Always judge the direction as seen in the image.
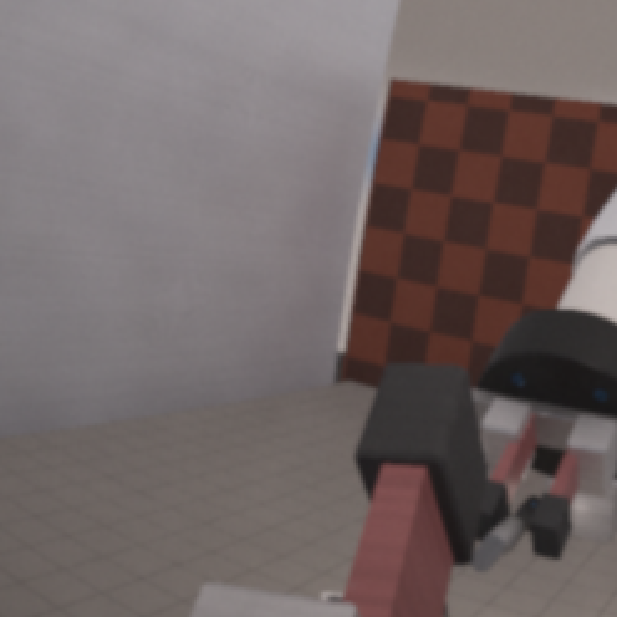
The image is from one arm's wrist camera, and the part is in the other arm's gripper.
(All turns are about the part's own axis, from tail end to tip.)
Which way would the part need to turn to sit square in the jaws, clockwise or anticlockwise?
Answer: anticlockwise
